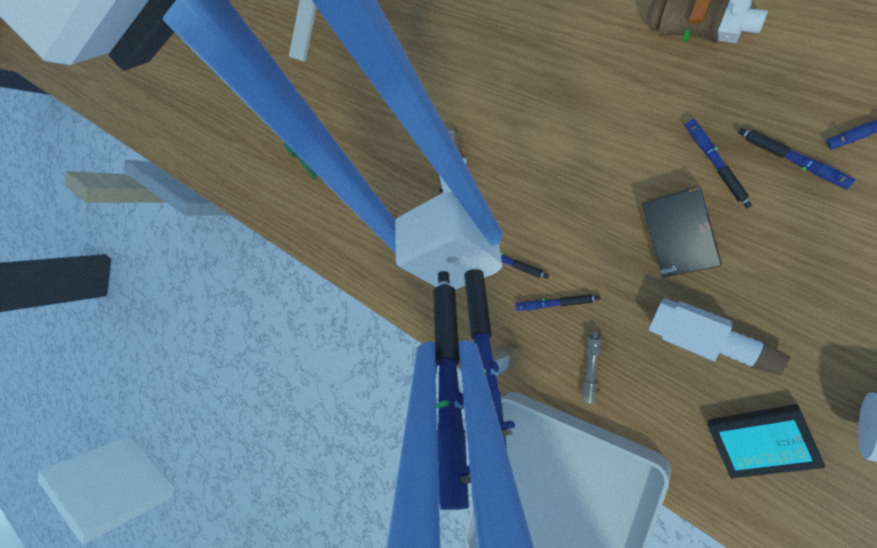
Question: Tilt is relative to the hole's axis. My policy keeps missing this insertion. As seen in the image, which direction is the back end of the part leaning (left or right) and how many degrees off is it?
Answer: Left, 1.7 degrees

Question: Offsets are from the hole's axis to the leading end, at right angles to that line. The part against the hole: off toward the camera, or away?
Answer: toward the camera

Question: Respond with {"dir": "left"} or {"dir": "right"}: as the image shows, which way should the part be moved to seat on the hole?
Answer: {"dir": "right"}

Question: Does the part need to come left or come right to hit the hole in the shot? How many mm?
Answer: Right, 3.1 mm

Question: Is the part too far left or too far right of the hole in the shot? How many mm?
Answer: Left, 3.1 mm

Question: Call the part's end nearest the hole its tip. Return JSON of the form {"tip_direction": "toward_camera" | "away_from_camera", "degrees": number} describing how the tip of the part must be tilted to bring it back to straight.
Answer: {"tip_direction": "toward_camera", "degrees": 3.5}

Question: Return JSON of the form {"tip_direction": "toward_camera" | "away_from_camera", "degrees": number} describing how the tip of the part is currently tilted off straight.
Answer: {"tip_direction": "away_from_camera", "degrees": 3.5}
